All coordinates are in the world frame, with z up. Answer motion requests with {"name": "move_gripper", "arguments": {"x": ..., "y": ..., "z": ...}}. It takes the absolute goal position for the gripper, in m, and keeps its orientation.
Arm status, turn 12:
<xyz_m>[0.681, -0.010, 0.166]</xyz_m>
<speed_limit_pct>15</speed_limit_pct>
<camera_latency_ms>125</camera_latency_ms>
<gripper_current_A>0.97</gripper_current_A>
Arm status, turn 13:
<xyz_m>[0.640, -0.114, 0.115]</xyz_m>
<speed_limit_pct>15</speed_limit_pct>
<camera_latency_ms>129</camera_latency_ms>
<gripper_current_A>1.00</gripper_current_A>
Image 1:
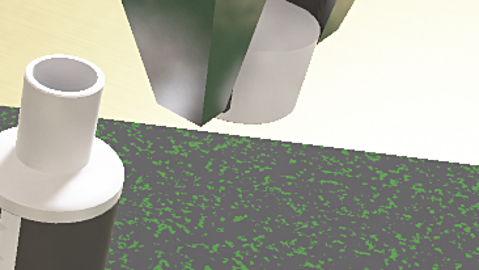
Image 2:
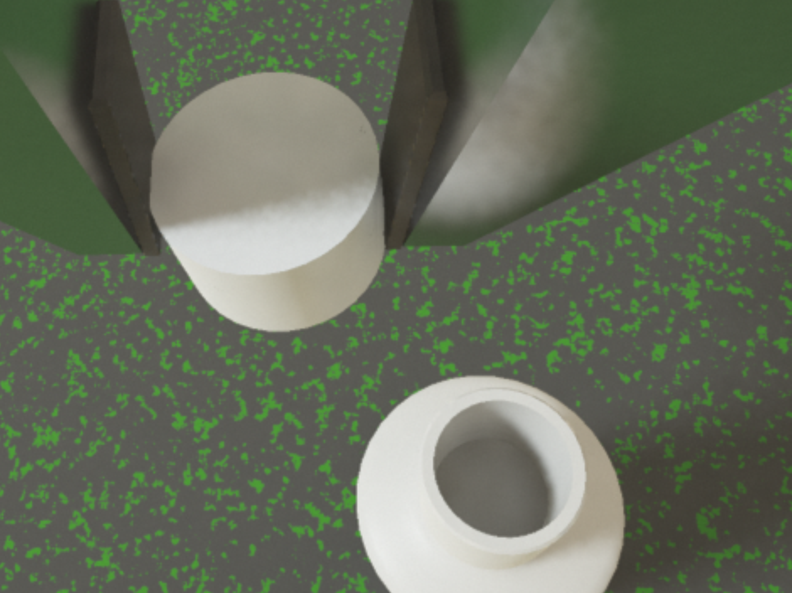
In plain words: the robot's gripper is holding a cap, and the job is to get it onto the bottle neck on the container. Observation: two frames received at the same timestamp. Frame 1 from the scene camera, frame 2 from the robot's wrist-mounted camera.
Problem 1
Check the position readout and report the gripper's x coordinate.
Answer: 0.640

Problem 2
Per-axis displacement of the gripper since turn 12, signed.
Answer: [-0.041, -0.104, -0.051]

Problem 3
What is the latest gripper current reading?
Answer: 1.00 A
